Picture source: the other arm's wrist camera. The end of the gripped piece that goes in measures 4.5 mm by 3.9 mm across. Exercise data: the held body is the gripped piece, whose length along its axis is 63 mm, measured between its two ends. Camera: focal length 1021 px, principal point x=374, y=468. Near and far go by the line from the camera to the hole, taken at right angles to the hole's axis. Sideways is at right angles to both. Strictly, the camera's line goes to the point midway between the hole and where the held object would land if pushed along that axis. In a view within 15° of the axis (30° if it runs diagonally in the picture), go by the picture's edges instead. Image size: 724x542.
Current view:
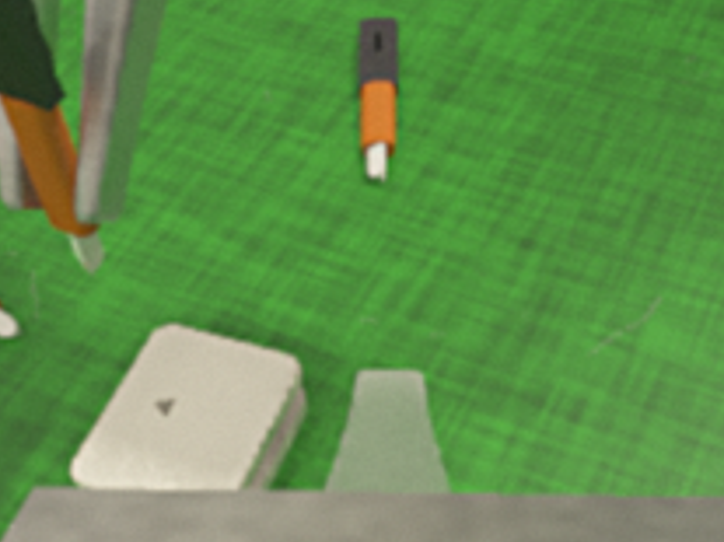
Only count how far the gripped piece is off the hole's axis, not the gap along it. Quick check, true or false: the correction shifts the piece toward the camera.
False
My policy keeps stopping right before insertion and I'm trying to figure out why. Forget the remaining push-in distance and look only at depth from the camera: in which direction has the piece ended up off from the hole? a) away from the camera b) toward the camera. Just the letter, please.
b
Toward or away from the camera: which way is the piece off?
Toward the camera
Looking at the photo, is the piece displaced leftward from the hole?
Yes
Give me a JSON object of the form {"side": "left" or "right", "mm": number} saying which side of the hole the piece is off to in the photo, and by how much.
{"side": "left", "mm": 3.2}
